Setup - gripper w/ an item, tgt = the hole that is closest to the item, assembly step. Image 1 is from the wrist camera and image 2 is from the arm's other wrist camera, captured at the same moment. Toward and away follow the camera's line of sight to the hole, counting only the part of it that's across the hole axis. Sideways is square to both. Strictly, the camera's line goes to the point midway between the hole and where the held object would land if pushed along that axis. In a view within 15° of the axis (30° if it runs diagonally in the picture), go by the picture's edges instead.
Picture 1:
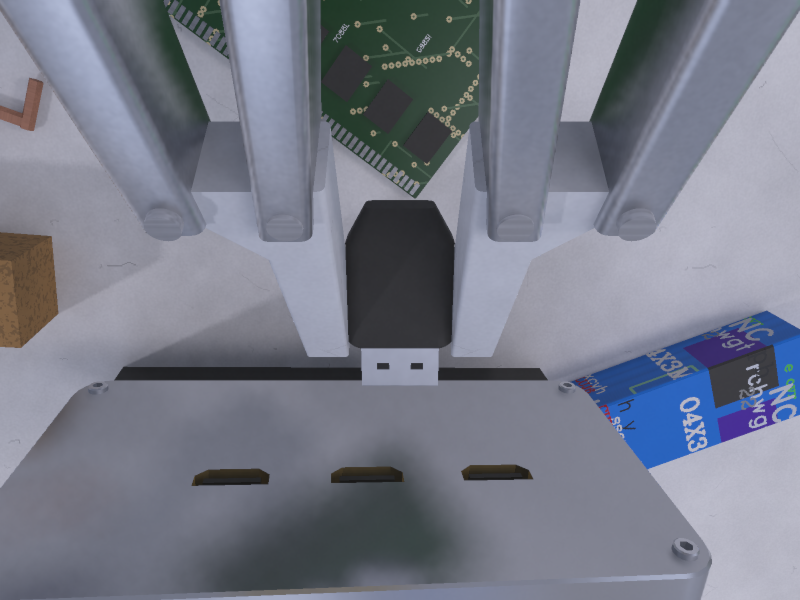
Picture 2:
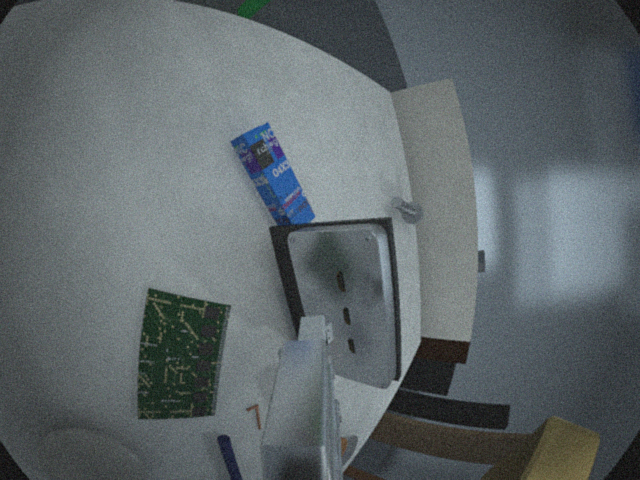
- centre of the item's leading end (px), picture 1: [399, 380]
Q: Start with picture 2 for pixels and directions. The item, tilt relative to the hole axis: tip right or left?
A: left
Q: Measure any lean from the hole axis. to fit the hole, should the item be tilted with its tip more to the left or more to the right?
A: right
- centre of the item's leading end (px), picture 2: [329, 329]
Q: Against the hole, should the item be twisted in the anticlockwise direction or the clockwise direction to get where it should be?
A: anticlockwise
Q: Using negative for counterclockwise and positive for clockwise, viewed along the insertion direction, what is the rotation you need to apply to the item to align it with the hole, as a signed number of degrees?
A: -6.0°
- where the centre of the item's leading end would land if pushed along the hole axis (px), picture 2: [348, 310]
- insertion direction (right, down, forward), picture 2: [0.60, -0.26, 0.76]
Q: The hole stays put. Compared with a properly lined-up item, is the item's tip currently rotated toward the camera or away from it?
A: The tip is rotated 2.3° toward the camera.
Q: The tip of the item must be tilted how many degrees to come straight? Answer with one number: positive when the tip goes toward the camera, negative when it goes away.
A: -2.3°
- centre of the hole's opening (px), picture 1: [367, 474]
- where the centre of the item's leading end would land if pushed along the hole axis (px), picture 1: [393, 481]
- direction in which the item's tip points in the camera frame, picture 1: [0.00, 0.93, 0.36]
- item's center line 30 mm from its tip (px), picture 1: [399, 225]
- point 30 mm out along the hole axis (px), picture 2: [320, 341]
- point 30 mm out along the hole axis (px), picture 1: [373, 340]
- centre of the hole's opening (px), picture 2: [346, 316]
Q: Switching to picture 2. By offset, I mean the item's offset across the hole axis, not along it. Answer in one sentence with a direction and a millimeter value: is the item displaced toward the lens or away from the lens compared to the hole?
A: It is displaced 5 mm toward the lens.
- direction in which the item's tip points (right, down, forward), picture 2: [0.59, -0.32, 0.75]
